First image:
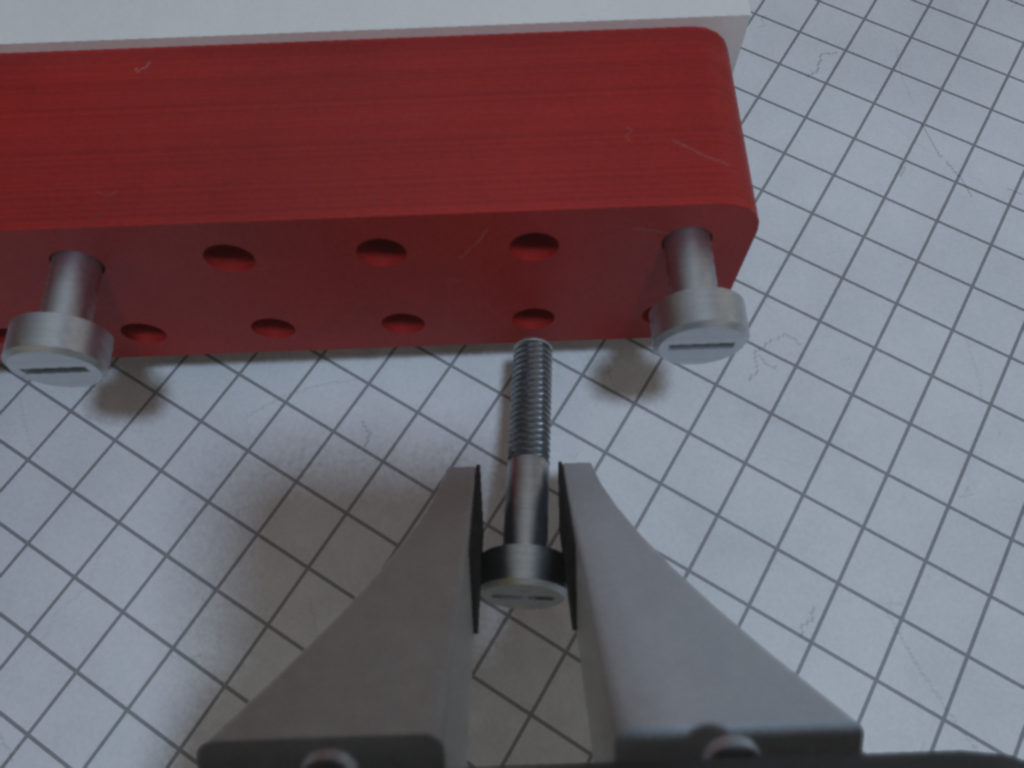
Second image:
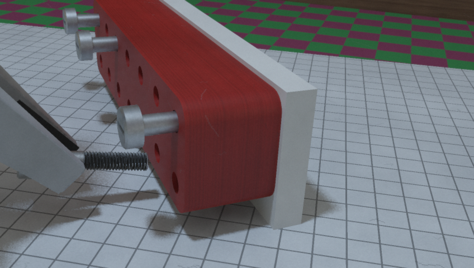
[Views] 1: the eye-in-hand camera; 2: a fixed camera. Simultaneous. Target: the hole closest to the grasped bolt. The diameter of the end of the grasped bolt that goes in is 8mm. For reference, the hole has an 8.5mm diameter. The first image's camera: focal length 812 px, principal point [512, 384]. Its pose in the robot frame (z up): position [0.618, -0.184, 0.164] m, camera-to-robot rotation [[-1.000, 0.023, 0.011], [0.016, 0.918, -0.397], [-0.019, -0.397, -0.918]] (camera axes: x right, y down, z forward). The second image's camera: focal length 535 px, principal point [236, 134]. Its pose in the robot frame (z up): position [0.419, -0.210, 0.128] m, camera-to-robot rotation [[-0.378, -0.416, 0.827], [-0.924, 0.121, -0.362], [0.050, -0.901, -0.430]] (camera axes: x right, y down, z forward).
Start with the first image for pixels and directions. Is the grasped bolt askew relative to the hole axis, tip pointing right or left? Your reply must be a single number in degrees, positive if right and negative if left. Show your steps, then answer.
Tip at [533, 347]
50 mm back along its center line: [523, 594]
If it were straight, that would be at [545, 604]
The difference has a component of 21.1 px left
At about 5.84 px/mm, that's 21.1 / 5.84 = 3.6 mm
Its tail end leans asin(3.6 / 50) = 4° that way, so its tip points right
Answer: 4
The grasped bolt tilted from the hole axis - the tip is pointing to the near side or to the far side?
far side
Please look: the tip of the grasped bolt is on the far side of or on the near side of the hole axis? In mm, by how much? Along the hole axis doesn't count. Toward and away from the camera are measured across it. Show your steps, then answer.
The first image: tip at [533, 347], hole at [533, 318]
The second image: tip at [146, 161], hole at [157, 152]
Let g be the gap along the axis, d the offset away from the first image's camera, and s the offset to the right in the first image
s ≈ -0.3 mm
In the first image it looks 5.7 mm out along the axis: 0.88 g + 0.47 d = 5.7
In the second image it looks 3.0 mm across the axis (down is positive): 0.89 d + 0.45 s = 3.0
Solving: g = 4.6 mm, d = 3.5 mm
Answer: 3.5 mm to the far side
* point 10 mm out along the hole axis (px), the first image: [535, 364]
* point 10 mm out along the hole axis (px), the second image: [133, 156]
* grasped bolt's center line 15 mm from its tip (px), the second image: [110, 161]
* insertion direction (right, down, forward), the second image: [0.92, -0.13, 0.37]
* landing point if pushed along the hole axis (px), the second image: [157, 160]
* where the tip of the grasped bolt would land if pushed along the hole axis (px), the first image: [532, 327]
